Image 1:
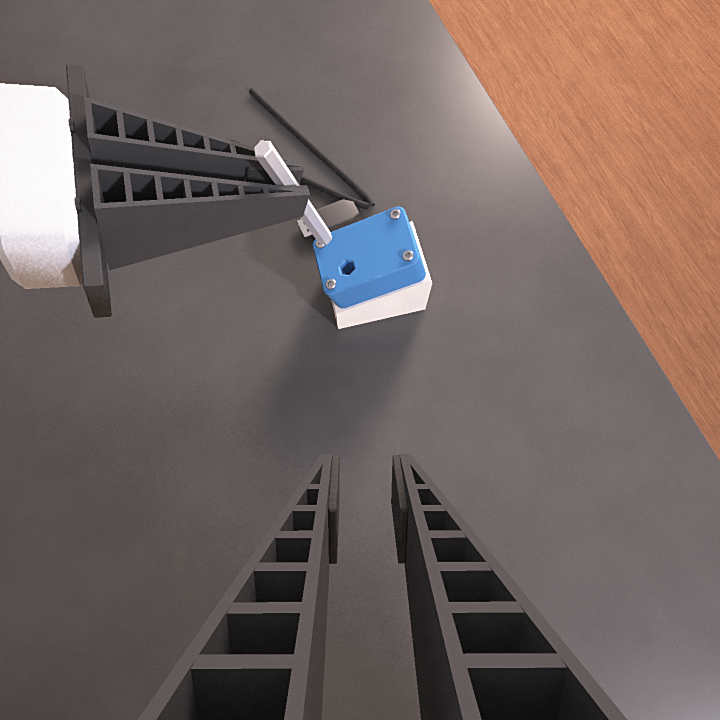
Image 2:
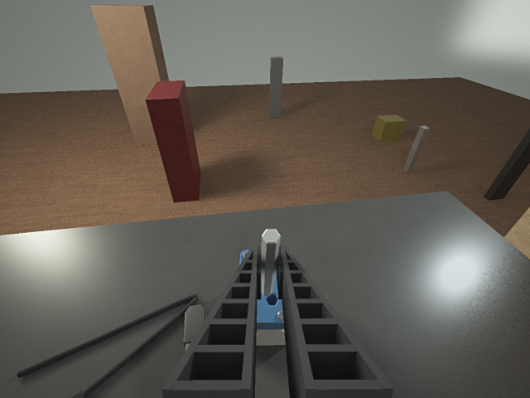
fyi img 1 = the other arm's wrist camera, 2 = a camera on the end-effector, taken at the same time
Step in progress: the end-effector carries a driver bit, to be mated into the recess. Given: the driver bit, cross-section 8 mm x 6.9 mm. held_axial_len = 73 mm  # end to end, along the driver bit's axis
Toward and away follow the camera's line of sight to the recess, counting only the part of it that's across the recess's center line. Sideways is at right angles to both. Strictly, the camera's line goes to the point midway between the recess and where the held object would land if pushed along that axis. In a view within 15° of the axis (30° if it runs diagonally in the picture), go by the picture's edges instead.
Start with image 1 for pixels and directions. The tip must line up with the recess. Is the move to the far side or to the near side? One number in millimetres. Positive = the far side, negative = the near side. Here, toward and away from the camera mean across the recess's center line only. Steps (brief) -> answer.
Image 1: tip at (325, 238), recess at (346, 267)
Image 2: tip at (266, 290), recess at (272, 299)
Let g be the gap along the axis, d the offset away from image 1's camera, and s the offset to the right in image 1
s ≈ 0.1 mm
In image 1 it looks 18.1 mm out along the axis: 0.51 g + 0.86 d = 18.1
In image 2 it looks -4.1 mm across the axis (right is positive): -0.88 d - 0.47 s = -4.1
Solving: g = 27.7 mm, d = 4.6 mm
Final answer: -4.6

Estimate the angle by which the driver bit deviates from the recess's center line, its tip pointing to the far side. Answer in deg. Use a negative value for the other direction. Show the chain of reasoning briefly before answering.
Tip at (325, 238)
50 mm back along its center line: (286, 182)
If it were straight, that would be at (283, 182)
The difference has a component of 1.8 px to the near side
At about 1.93 px/mm, that's 1.8 / 1.93 = 0.9 mm
Its rear end leans asin(0.9 / 50) = 1° that way, so its tip points to the far side
Final answer: 1

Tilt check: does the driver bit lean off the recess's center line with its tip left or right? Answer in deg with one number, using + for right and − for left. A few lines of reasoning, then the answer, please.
Tip at (325, 238)
50 mm back along its center line: (286, 182)
If it were straight, that would be at (283, 182)
The difference has a component of 2.2 px right
At about 2.42 px/mm, that's 2.2 / 2.42 = 0.9 mm
Its rear end leans asin(0.9 / 50) = 1° that way, so its tip points left
Final answer: -1
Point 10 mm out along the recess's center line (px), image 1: (341, 259)
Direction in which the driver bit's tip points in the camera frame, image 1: [0.26, 0.23, 0.94]
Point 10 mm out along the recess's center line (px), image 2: (272, 295)
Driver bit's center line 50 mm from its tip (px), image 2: (269, 258)
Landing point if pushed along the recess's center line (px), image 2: (266, 301)
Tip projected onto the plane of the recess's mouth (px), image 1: (342, 261)
